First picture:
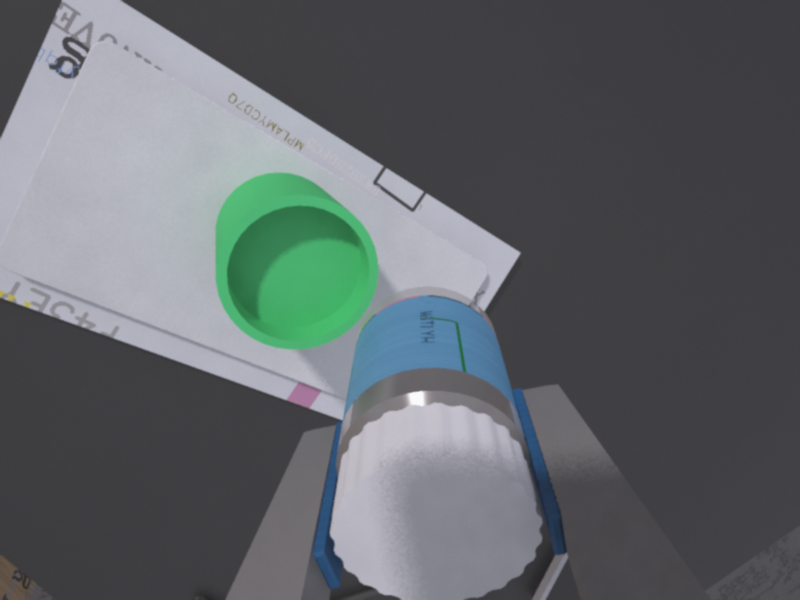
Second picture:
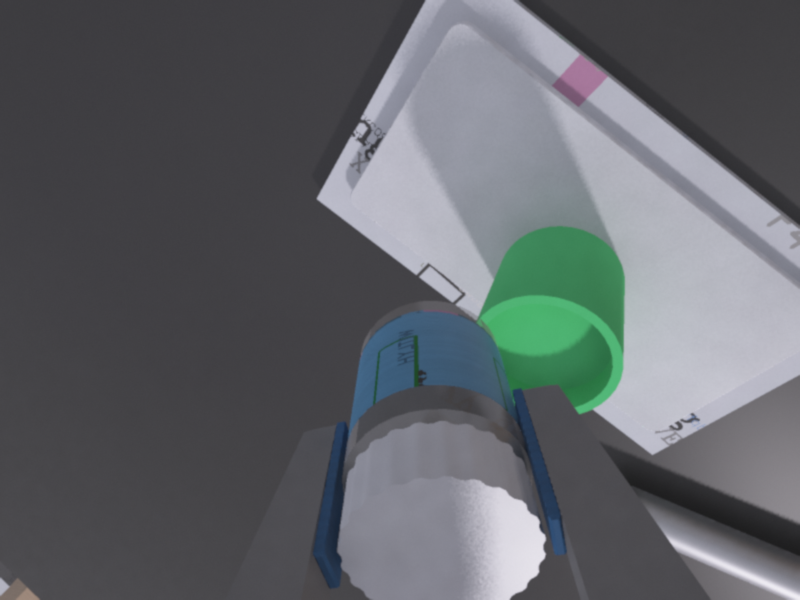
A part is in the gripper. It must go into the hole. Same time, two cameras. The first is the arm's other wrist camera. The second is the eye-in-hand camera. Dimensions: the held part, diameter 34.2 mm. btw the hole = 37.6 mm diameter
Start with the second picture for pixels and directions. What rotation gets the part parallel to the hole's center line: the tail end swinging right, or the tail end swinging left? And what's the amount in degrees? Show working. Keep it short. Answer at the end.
Leading end at x=429, y=358
50 mm back along its center line: x=439, y=524
If it were straight, that would be at x=343, y=528
The difference has a component of 89.8 px right
At about 5.91 px/mm, that's 89.8 / 5.91 = 15.2 mm
Its tail end leans asin(15.2 / 50) = 18° that way, so its leading end points left
Answer: left, 18°
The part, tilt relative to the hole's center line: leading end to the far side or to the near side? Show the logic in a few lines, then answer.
If it were straight, the part would be seen about 42° from end-on
It's seen about 33° from end-on
Its tail end leans 42 - 33 = 9° to the near side, so its leading end points to the far side
Answer: far side
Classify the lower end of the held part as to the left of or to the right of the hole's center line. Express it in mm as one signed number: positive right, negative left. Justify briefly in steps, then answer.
Leading end at x=429, y=358, hole at x=542, y=360
Gap along the axis ≈ 25.2 mm
Pushed straight in, it lands at x=455, y=305
Its miss has a component of 99.6 px left
Scale that way ≈ 3.55 px/mm
Offset = 99.6 / 3.55 = 28.1 mm
Answer: -28.1
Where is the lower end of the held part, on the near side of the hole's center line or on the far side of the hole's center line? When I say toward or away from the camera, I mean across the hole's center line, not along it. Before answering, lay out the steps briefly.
The second picture: leading end at x=429, y=358, hole at x=542, y=360
The first picture: leading end at x=426, y=345, hole at x=300, y=276
Let g be the gap along the axis, d the offset away from the second picture's camera, and s the offset to the right in the second picture
s ≈ -28.0 mm
In the second picture it looks 5.9 mm out along the axis: 0.61 g + 0.78 d + 0.11 s = 5.9
In the first picture it looks 28.4 mm out along the axis: 0.33 g - 0.81 d - 0.48 s = 28.4
Solving: g = 25.2 mm, d = -8.2 mm
Answer: near side
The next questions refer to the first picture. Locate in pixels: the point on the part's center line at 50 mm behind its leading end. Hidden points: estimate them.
x=434, y=508
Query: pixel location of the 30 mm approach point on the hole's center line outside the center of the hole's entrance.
x=321, y=317
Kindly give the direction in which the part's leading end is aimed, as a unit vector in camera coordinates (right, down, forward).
[0.02, -0.45, 0.89]
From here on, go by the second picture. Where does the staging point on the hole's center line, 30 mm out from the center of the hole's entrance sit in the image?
x=525, y=434
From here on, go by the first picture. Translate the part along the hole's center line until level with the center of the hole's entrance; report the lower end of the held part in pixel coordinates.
x=395, y=309
